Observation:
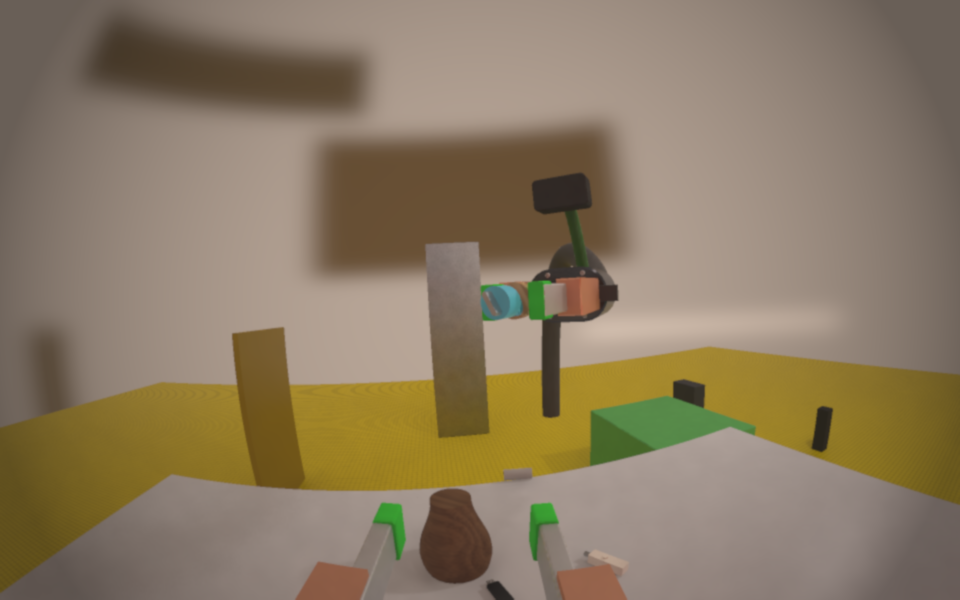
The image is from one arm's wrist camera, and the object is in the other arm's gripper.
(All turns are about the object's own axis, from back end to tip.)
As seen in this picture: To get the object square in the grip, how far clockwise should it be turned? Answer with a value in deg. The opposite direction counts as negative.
28
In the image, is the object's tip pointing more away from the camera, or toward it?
toward
